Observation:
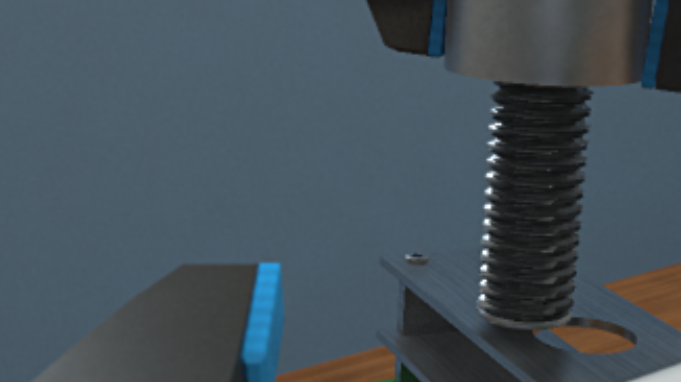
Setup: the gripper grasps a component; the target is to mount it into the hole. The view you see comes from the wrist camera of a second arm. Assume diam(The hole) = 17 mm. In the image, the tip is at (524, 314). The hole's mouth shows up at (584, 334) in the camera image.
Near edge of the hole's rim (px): (584, 353)
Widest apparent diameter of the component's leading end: 89 px
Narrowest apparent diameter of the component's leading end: 28 px
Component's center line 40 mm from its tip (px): (544, 66)
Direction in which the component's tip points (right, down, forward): [-0.04, 0.94, 0.34]
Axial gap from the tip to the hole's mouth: 1.9 mm
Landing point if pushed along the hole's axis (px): (523, 325)
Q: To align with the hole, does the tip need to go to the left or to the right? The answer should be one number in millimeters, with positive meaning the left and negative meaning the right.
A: -10.0
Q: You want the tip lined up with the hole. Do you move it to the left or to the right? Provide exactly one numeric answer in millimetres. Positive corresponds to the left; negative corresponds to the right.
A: -10.0
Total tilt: 1 degree
